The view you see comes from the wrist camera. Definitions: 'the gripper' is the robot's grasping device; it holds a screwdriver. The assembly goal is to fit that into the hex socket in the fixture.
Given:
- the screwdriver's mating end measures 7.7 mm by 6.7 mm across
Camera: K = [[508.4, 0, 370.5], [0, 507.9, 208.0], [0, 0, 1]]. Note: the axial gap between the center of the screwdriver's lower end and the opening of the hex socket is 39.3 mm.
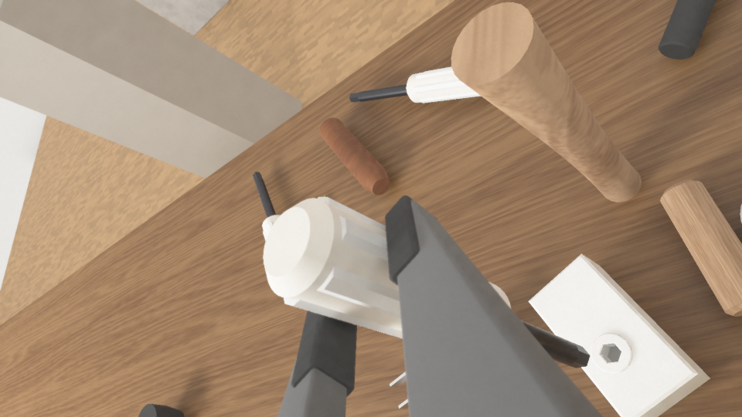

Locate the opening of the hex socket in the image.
(610, 352)
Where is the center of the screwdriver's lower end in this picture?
(579, 357)
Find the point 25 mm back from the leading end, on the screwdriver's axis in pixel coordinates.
(546, 344)
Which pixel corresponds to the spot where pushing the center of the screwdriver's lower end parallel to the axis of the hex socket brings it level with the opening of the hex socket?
(616, 367)
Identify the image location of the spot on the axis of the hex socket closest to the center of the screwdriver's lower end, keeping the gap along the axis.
(574, 340)
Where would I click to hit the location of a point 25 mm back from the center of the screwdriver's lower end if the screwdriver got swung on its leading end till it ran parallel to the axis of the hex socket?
(550, 349)
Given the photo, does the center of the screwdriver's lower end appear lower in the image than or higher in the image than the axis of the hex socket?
lower
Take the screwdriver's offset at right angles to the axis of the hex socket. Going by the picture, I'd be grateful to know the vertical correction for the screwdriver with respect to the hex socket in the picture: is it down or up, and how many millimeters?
Up, 5 mm
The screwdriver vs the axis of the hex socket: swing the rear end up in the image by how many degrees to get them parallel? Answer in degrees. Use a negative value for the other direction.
-3
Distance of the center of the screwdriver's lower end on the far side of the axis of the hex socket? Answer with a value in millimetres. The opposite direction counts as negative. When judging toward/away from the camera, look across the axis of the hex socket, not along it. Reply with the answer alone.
-3
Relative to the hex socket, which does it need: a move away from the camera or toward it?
away
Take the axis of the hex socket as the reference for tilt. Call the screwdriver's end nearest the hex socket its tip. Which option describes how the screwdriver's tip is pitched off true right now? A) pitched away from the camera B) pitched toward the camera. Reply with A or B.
B
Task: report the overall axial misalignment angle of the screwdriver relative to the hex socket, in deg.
4
